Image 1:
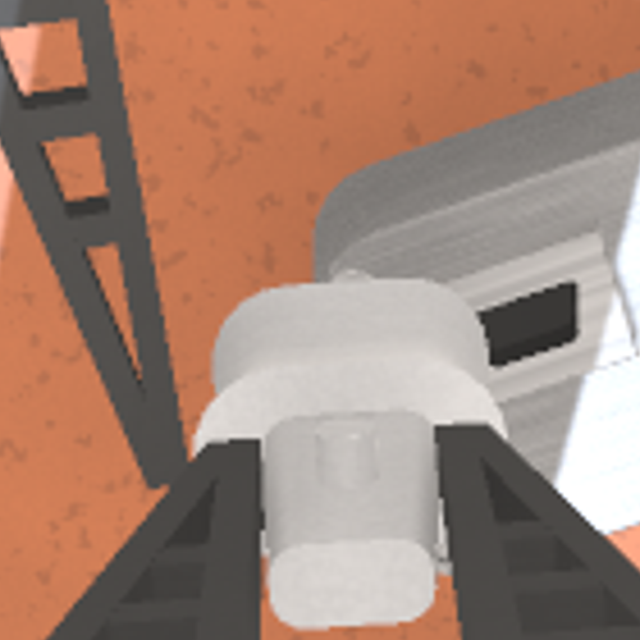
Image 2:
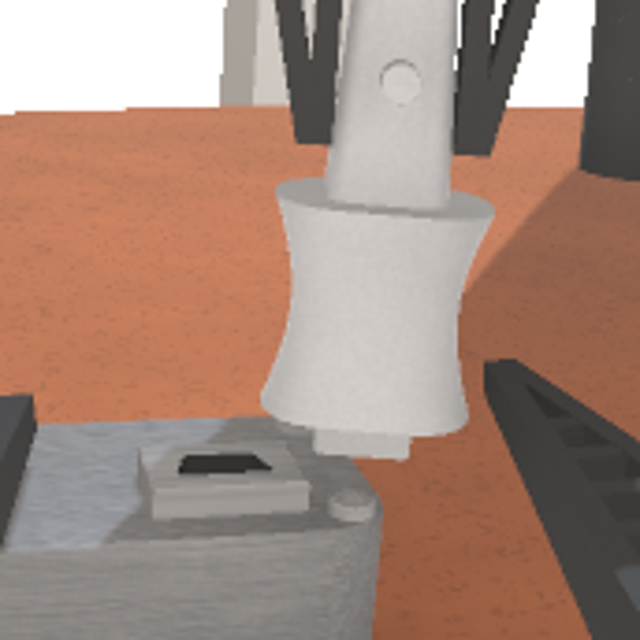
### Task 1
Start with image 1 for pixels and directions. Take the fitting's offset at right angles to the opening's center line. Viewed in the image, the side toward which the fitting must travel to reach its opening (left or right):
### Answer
Right

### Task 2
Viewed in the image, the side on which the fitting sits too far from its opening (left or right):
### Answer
Left

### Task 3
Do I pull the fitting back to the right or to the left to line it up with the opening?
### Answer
right

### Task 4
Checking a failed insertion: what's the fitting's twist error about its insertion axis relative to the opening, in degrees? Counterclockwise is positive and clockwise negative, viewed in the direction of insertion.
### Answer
-16°
